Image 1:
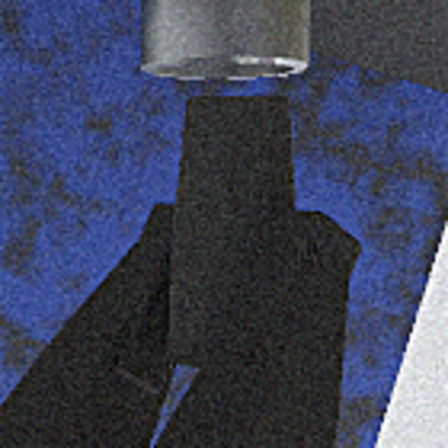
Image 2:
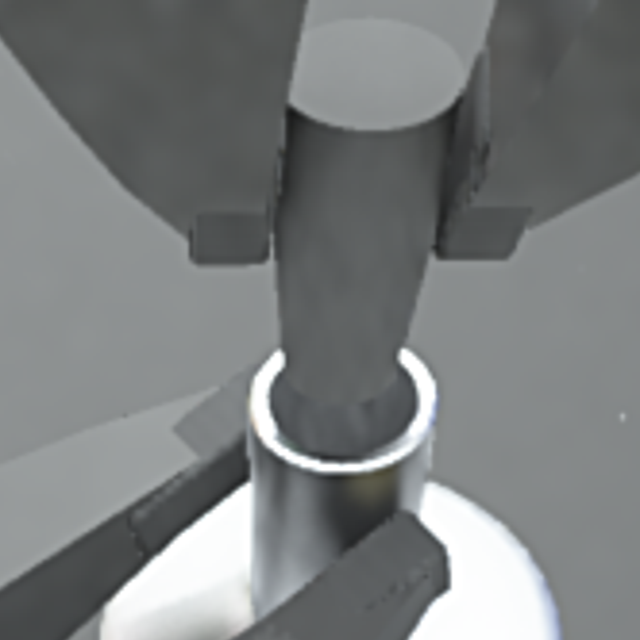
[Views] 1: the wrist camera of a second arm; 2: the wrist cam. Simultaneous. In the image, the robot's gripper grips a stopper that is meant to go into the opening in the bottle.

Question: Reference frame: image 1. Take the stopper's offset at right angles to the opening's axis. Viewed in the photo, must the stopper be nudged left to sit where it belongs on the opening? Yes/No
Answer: Yes

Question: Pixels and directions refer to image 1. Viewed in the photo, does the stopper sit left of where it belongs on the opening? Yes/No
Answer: No

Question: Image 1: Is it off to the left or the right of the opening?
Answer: right

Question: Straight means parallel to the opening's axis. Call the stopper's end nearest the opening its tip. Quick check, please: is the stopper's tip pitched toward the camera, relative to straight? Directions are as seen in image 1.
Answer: Yes

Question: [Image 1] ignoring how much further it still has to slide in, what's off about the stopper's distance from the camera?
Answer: it's too far
